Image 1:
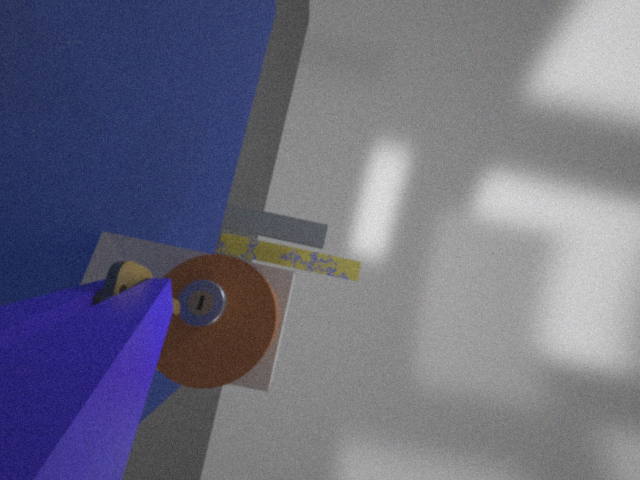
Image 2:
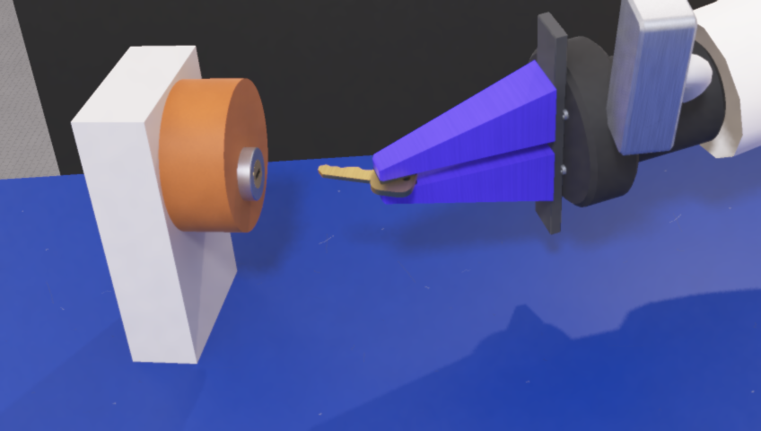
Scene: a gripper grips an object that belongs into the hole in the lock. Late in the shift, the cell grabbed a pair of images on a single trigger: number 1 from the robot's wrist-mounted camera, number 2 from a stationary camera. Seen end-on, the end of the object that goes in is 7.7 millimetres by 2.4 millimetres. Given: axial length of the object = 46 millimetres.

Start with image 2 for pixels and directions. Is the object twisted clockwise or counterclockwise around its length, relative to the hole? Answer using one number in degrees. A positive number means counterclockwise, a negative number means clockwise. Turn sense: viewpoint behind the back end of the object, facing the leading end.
12
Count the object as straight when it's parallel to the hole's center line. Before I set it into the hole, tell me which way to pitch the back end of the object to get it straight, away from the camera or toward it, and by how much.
Away from the camera by 4°
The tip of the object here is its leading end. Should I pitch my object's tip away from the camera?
No.
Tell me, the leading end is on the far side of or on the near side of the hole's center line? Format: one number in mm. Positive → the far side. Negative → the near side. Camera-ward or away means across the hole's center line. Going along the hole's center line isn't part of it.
3.4
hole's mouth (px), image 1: (200, 302)
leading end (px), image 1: (177, 310)
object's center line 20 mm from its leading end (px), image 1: (154, 302)
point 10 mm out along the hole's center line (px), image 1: (194, 302)
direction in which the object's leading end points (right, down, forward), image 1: [-0.04, 0.37, 0.93]
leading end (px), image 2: (319, 169)
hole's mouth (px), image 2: (257, 173)
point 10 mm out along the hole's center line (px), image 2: (278, 174)
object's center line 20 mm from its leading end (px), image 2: (360, 174)
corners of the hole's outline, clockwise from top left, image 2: (259, 167), (260, 172), (256, 180), (255, 175)
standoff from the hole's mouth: 28.7 mm
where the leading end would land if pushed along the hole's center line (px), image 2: (259, 169)
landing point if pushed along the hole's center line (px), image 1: (198, 310)
